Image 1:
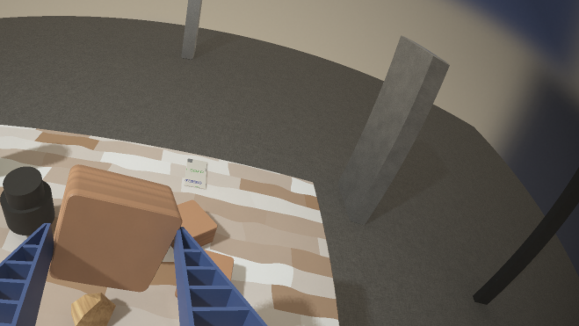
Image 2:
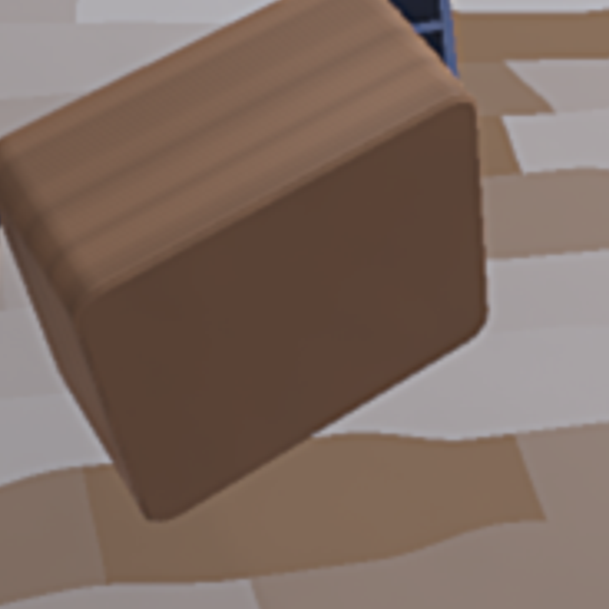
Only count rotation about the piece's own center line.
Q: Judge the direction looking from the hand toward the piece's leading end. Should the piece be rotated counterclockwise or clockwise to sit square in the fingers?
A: counterclockwise
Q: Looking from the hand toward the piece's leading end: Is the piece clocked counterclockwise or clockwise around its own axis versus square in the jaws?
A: clockwise
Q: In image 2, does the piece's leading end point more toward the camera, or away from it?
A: toward
